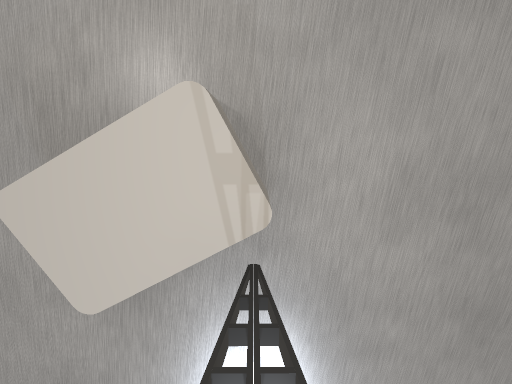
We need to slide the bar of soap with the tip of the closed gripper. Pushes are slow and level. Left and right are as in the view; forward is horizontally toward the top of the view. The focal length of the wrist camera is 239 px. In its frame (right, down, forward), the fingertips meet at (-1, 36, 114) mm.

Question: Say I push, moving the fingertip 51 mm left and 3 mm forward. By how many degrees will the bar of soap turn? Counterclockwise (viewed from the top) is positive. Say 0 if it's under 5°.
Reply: -11

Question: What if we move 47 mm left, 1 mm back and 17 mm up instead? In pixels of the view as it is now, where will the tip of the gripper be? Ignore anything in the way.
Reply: (137, 293)

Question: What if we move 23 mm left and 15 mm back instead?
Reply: (207, 294)
